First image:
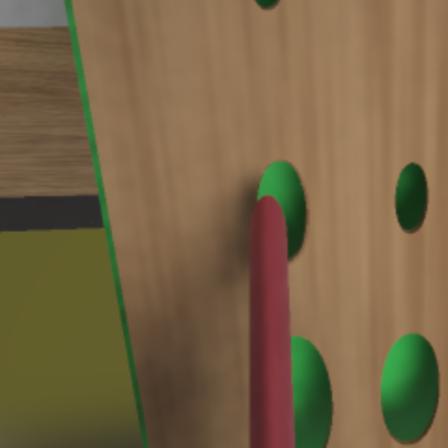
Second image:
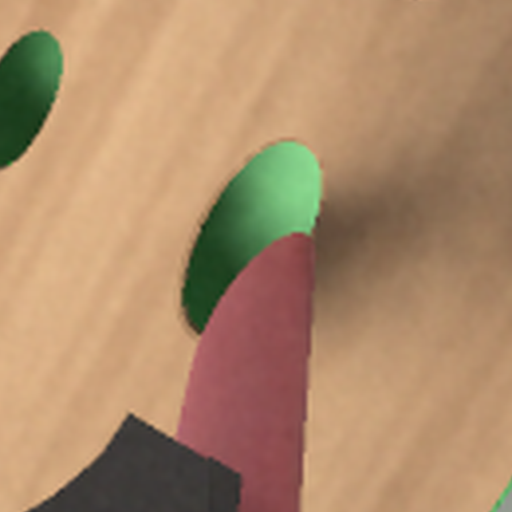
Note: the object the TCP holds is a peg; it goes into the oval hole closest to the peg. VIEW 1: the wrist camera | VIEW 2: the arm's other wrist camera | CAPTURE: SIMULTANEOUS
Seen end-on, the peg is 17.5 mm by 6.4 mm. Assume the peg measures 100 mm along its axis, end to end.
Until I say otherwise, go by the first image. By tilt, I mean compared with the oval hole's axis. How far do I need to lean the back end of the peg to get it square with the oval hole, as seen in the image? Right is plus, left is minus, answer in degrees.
9°

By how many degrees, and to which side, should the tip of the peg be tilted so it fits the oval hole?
9° to the left

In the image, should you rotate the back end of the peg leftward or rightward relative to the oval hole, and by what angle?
Rightward, 9°

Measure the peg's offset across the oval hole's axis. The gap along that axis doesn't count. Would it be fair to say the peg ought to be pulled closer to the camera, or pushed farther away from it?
pushed

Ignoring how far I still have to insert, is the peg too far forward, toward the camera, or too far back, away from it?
It's too far forward.

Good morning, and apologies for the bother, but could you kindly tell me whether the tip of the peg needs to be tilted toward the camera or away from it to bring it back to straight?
Away

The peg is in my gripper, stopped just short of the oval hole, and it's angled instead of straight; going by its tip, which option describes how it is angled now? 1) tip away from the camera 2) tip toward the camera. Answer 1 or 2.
2

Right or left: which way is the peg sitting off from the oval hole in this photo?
left

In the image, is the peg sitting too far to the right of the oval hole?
No

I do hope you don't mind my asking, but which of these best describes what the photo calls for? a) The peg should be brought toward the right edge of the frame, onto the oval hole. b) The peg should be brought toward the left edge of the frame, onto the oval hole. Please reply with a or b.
a

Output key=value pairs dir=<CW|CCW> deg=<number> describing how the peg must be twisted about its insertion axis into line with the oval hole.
dir=CCW deg=3
